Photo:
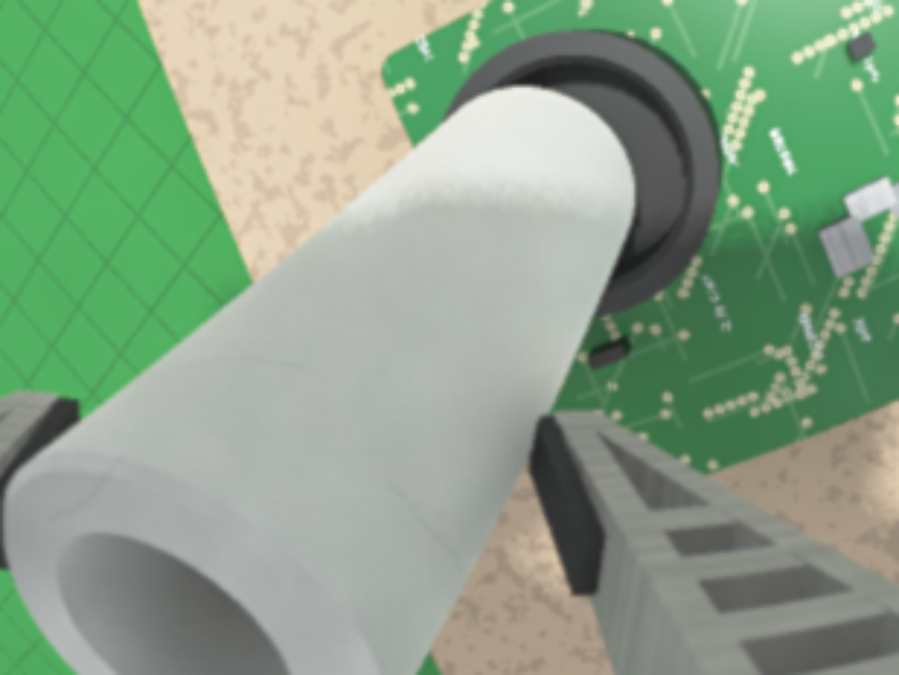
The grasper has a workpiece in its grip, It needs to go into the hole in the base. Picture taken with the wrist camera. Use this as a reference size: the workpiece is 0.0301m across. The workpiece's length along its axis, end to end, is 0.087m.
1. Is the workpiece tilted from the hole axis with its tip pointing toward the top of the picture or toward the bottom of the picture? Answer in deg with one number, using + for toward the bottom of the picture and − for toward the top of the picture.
-11
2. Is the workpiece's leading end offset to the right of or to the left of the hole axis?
left
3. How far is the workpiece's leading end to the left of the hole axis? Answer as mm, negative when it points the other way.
+4
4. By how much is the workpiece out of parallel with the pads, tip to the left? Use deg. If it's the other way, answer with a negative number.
-24
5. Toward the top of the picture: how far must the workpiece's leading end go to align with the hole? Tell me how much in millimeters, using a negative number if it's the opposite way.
+1
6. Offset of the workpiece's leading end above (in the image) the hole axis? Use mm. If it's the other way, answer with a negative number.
-1
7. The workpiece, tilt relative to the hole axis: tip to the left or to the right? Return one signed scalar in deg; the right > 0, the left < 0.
+1
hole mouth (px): [571, 177]
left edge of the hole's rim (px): [463, 172]
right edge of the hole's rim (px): [685, 181]
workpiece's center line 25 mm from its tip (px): [473, 266]
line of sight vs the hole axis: 15°
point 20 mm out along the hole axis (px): [540, 202]
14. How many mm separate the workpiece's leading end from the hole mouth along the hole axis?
Unclear when looking along the axis: about 1 to 16 mm. A look from the side would settle it.
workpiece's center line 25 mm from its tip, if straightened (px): [475, 228]
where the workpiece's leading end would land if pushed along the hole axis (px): [544, 180]
